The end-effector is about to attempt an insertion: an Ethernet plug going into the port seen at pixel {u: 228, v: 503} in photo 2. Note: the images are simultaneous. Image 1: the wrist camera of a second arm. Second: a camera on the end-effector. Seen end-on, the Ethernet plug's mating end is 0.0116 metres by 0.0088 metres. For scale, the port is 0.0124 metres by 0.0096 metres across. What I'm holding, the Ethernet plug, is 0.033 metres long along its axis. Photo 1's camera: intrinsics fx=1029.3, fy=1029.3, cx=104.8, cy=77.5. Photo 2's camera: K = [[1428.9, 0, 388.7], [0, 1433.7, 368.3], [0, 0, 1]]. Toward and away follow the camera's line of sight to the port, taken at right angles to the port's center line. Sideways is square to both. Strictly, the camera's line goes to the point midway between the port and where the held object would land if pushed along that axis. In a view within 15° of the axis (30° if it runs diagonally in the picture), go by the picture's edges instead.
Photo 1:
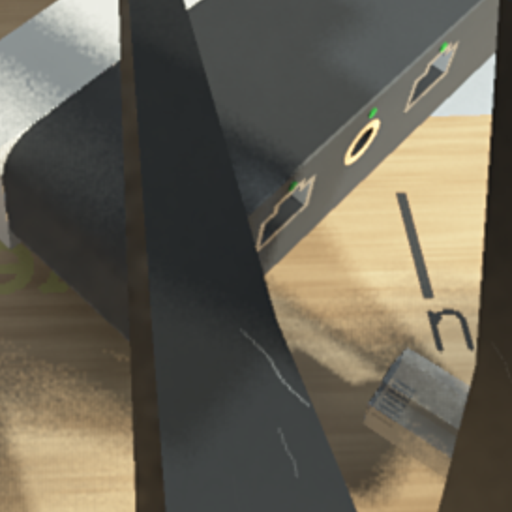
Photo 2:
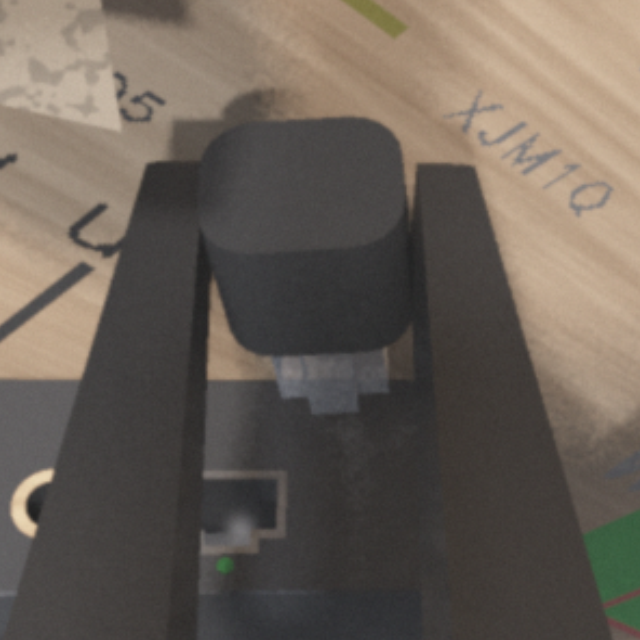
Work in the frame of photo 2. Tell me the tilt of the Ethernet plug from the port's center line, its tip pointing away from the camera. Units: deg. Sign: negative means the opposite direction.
+3
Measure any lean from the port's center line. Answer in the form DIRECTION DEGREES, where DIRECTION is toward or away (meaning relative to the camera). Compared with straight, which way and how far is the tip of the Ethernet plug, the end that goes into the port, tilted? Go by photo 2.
away 3
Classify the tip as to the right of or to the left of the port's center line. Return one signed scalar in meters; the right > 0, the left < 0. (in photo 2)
+0.0130
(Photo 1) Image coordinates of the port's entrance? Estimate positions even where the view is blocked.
(284, 214)
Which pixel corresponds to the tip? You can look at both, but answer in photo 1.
(383, 384)
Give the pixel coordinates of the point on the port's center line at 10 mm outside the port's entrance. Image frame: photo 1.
(331, 250)
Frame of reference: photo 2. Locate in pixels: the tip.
(335, 369)
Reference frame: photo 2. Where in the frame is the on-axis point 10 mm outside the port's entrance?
(224, 463)
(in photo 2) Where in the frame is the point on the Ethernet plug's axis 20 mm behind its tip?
(316, 266)
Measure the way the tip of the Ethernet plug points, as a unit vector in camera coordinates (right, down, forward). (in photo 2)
[0.06, 0.50, 0.86]
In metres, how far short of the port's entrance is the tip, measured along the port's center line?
0.0299 m
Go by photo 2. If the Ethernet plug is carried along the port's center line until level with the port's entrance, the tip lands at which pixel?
(331, 502)
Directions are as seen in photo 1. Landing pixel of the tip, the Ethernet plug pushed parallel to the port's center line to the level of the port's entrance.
(234, 261)
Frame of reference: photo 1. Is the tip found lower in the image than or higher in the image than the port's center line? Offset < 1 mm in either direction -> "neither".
Lower
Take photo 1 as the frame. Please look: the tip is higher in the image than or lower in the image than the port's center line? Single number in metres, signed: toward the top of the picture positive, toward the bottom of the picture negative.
-0.0115
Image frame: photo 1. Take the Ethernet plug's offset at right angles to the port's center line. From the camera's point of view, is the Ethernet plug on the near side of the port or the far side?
The near side.
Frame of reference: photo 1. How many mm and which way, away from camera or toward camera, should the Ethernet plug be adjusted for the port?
6.1 mm away from the camera.
